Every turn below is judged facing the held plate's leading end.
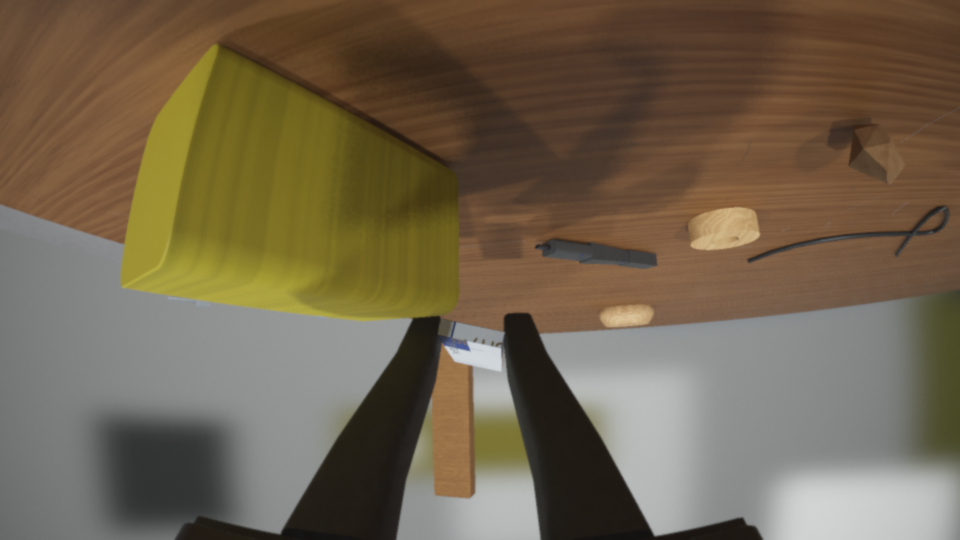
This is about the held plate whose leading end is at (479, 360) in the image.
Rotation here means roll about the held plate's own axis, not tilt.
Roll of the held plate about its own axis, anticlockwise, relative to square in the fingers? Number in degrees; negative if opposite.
13.5
